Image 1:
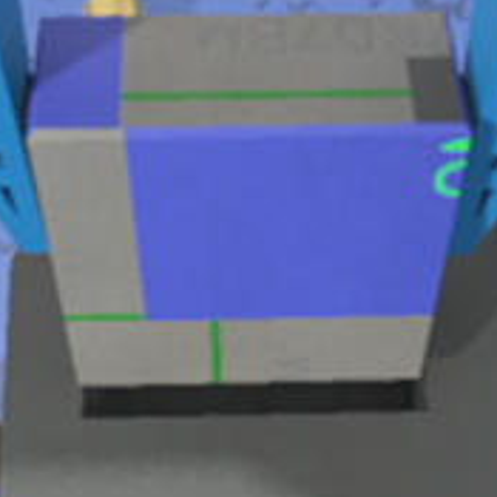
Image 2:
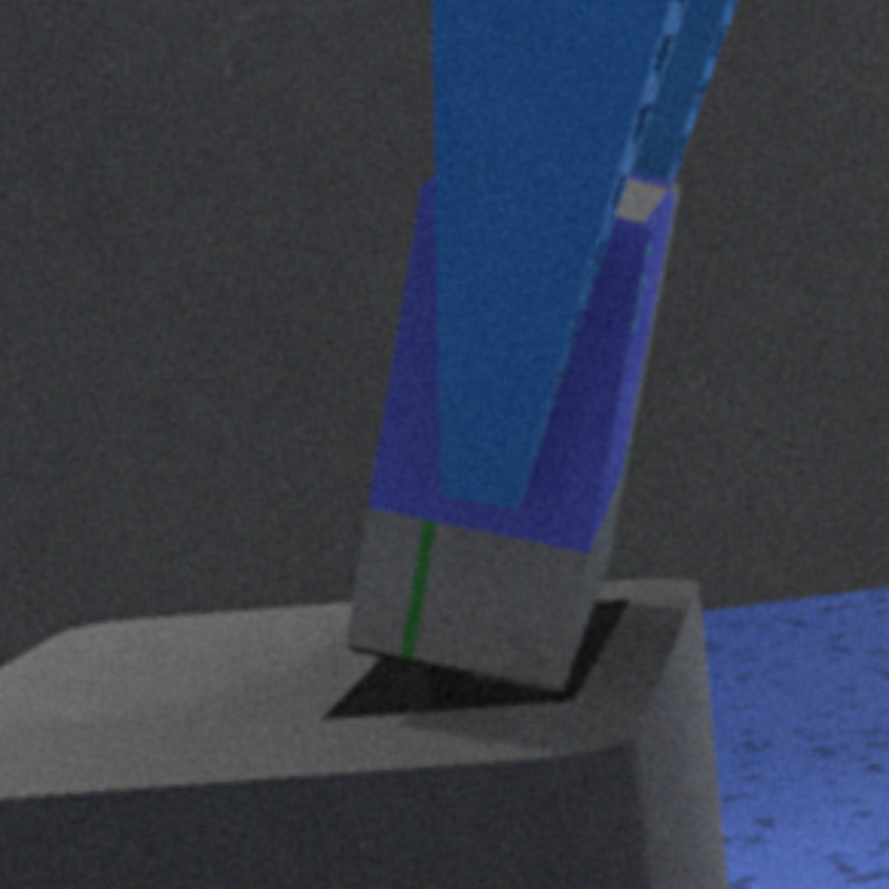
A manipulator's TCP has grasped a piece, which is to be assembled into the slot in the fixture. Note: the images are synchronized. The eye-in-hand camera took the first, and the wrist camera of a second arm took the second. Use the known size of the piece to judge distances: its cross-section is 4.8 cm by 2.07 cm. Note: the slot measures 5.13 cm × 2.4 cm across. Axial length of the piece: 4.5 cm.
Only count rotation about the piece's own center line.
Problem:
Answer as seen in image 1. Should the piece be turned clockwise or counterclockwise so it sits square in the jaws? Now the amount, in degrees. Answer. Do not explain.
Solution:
2° clockwise
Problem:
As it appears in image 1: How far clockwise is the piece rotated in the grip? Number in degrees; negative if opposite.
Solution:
-2
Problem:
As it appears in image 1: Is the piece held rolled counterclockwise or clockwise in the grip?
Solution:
counterclockwise
